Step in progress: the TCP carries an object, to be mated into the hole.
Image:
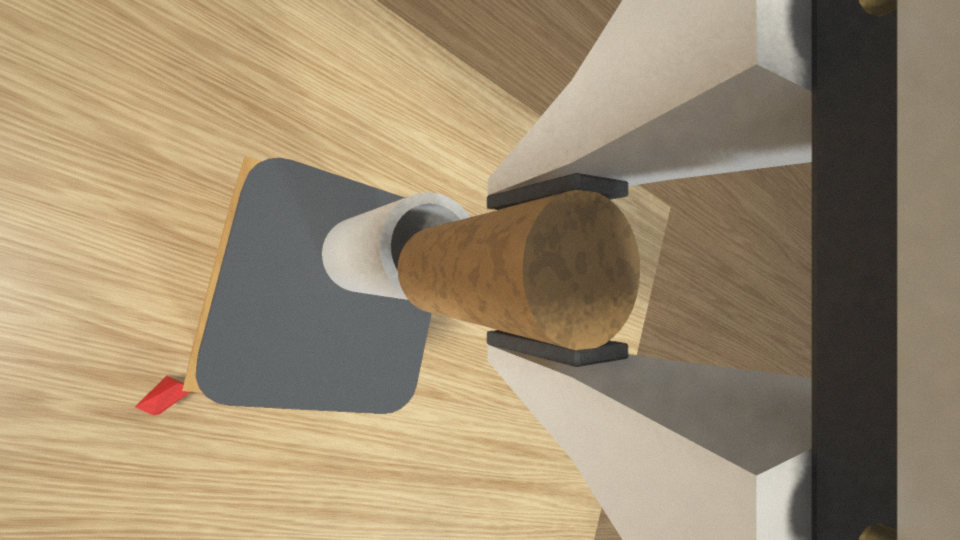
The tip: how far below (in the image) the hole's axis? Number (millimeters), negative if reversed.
5
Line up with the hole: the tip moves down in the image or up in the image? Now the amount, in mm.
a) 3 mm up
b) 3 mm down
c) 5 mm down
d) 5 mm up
d
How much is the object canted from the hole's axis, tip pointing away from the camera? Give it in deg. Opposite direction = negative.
1
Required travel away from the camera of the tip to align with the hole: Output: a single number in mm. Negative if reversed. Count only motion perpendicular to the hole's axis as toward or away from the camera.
2
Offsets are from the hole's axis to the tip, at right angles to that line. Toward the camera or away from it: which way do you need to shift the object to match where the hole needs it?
Away
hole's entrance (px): (432,247)
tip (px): (438,270)
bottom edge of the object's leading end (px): (441,312)
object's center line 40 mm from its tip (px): (558,269)
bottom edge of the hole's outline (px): (435,291)
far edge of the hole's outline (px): (470,246)
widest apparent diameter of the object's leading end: 86 px
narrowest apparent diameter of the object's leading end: 77 px
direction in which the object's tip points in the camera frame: [-0.52, 0.00, 0.86]
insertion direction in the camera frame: [-0.53, 0.00, 0.85]
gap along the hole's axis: 7 mm
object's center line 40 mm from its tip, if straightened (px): (560,270)
